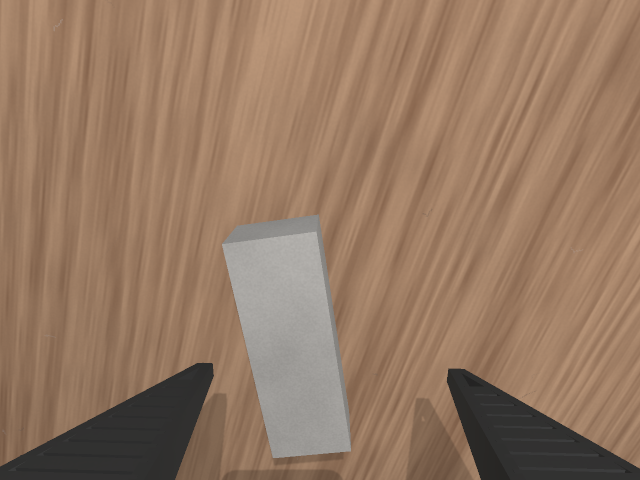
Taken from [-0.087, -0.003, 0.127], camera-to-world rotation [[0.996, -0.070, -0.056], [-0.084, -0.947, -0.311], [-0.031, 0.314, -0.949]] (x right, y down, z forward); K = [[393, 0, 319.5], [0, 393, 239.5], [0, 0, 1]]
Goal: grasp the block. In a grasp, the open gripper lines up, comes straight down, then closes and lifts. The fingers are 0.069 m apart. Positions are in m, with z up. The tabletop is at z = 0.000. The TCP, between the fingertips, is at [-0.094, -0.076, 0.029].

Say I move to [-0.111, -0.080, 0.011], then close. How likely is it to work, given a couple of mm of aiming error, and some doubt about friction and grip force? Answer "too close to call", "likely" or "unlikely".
likely

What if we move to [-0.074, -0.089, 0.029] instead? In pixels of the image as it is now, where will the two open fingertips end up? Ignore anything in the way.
[284, 401] and [514, 407]

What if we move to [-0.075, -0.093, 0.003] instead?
[290, 360] and [478, 364]
